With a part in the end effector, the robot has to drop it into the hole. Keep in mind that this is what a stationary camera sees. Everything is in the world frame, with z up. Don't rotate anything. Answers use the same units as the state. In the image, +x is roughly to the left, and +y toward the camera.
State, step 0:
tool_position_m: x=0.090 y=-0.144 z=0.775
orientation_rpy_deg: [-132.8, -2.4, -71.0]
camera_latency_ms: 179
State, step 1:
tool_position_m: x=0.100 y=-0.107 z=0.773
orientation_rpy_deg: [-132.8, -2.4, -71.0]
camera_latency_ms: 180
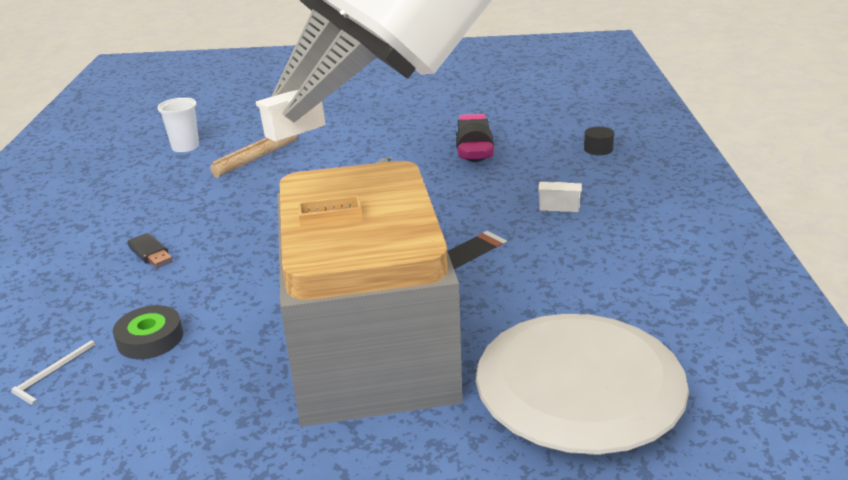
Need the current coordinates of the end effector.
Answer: x=0.100 y=-0.107 z=0.773

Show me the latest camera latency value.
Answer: 180 ms

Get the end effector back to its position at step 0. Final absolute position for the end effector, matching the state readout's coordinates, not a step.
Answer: x=0.090 y=-0.144 z=0.775

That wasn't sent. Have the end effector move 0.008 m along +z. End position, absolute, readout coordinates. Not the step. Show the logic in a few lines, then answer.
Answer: Now at x=0.100 y=-0.107 z=0.773
Move by x=0.000 y=0.000 z=0.008
x: 0.100 + 0.000 = 0.100
y: -0.107 + 0.000 = -0.107
z: 0.773 + 0.008 = 0.781
=> x=0.100 y=-0.107 z=0.781
